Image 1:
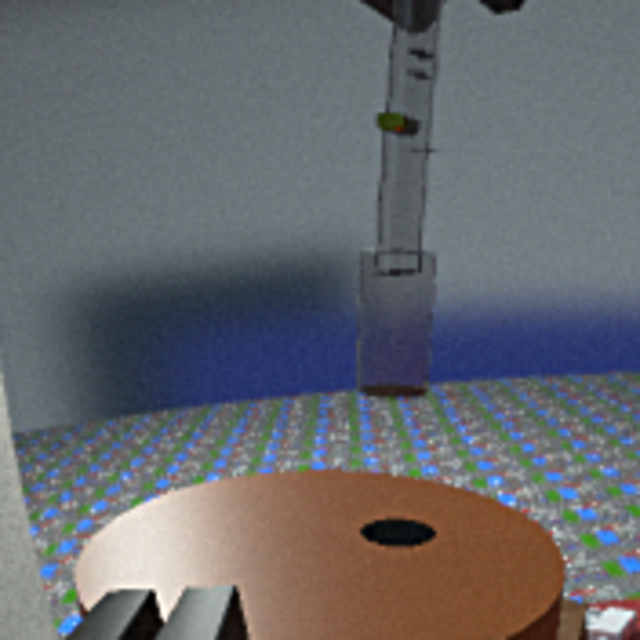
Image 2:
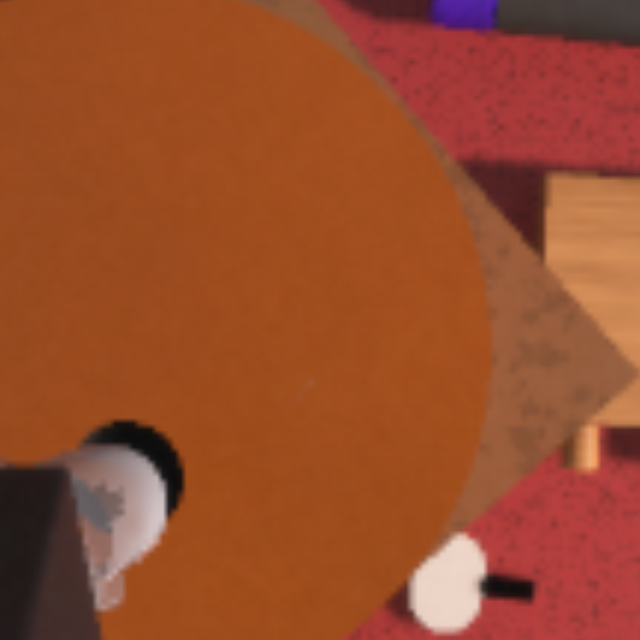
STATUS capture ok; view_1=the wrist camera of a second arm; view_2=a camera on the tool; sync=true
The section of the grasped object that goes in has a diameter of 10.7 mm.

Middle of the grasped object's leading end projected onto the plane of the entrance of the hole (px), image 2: [157, 476]
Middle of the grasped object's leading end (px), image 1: [392, 391]
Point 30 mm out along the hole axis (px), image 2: [41, 521]
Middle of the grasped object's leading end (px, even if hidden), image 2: [106, 504]
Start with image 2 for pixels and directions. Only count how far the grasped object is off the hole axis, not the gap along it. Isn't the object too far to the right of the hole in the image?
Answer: Yes
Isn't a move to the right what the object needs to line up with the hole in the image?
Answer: No
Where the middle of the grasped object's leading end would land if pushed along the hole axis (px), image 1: [387, 525]
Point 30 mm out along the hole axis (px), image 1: [407, 335]
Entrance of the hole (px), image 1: [398, 532]
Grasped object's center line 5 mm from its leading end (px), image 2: [92, 512]
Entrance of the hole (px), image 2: [126, 478]
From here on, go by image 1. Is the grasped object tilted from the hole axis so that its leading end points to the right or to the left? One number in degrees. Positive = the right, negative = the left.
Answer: 0
